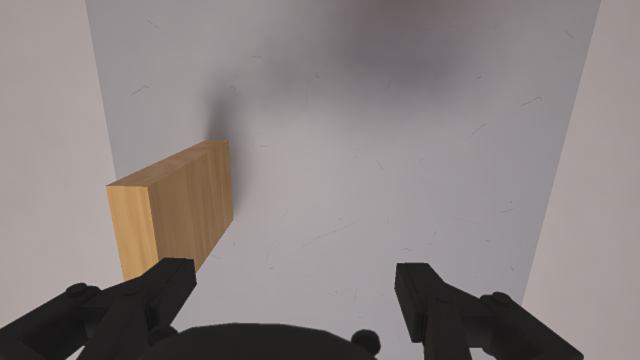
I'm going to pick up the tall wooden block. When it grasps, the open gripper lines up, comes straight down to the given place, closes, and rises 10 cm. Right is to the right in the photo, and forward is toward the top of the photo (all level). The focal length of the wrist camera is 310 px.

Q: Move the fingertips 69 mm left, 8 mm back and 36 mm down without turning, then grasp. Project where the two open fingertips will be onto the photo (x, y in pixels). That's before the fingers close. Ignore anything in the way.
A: [82, 238] and [226, 241]

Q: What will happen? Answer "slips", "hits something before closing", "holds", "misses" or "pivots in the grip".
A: holds

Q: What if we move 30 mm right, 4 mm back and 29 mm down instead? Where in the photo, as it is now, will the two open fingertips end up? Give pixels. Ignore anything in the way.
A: [292, 241] and [449, 244]

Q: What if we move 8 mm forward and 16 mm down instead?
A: [210, 228] and [387, 231]

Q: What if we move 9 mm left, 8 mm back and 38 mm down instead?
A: [210, 239] and [356, 242]

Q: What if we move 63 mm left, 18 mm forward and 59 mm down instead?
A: [116, 172] and [248, 174]

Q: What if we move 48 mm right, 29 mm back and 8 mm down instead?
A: [336, 326] and [512, 330]

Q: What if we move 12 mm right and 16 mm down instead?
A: [243, 247] and [417, 251]
